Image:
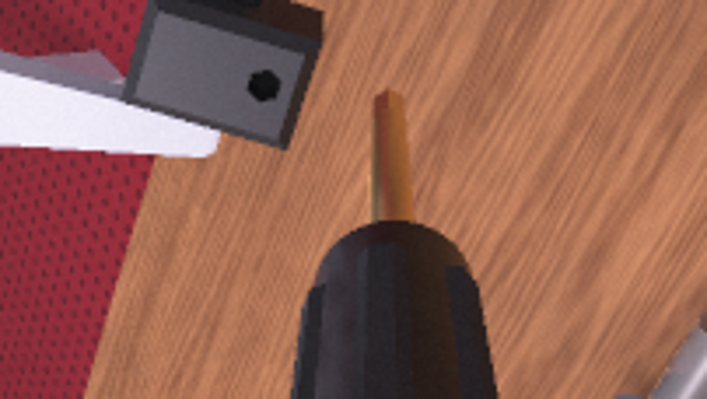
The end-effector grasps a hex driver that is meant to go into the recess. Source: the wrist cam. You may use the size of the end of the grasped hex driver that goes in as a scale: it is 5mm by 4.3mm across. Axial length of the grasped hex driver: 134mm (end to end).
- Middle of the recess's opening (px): (264, 86)
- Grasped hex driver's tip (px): (388, 104)
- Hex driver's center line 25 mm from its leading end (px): (390, 162)
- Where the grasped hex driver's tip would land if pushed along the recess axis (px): (387, 99)
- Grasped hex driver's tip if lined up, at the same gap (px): (263, 90)
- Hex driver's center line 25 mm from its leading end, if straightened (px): (398, 164)
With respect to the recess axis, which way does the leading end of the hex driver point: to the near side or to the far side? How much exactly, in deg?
1° to the far side
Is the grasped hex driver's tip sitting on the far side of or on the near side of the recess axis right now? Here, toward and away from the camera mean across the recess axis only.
Far side
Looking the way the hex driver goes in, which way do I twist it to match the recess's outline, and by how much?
Clockwise, 20°
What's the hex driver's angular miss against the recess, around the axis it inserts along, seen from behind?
20 degrees counterclockwise
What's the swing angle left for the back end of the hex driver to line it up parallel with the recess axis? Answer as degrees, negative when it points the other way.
-2
